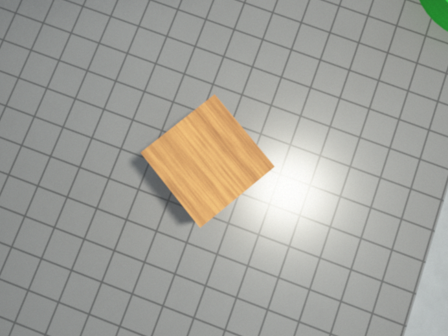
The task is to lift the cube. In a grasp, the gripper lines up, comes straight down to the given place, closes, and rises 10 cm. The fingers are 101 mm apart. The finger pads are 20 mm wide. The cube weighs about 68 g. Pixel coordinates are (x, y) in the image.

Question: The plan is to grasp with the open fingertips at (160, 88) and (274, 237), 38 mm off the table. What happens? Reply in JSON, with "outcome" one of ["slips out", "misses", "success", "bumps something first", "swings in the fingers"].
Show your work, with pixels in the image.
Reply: Way in: clear.
The fingers overlap it by 10 mm from their tips.
Width at the pads: 47 mm
Once gripped, the pads press on it head-on.
Weight: about 68 g
Center of mass: (208, 164), 3 mm horizontally from the middle of where it's gripped
The pads can hold that.
Answer: {"outcome": "success"}
